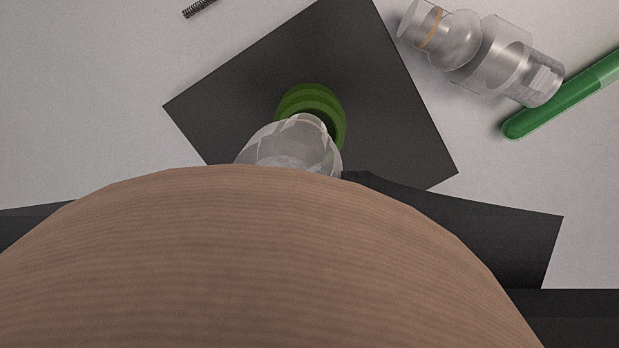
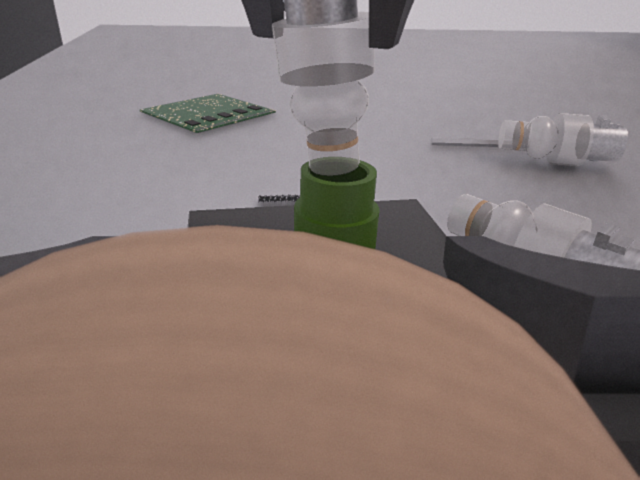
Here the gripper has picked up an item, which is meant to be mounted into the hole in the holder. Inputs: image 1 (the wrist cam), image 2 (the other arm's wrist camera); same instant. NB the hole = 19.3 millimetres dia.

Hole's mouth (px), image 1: (309, 135)
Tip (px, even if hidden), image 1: (304, 134)
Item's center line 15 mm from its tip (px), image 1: (299, 149)
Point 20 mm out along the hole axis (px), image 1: (309, 152)
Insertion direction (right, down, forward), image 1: [0.00, -0.37, 0.93]
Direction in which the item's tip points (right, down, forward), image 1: [0.11, -0.42, 0.90]
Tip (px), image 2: (334, 165)
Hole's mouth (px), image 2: (338, 170)
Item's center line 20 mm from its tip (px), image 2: (329, 106)
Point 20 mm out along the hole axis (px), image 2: (342, 110)
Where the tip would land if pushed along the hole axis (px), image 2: (334, 168)
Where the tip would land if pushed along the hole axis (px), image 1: (304, 134)

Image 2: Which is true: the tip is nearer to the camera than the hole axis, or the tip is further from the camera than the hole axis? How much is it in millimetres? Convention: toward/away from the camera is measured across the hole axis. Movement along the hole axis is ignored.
Further, 1 mm

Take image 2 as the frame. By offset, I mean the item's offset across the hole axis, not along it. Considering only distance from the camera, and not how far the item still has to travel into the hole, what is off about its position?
It is too far from the camera

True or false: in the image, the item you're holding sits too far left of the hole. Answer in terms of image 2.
True

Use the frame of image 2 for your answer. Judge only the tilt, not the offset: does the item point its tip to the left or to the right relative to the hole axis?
Right

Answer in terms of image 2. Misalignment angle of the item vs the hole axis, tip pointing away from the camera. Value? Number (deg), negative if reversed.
+1
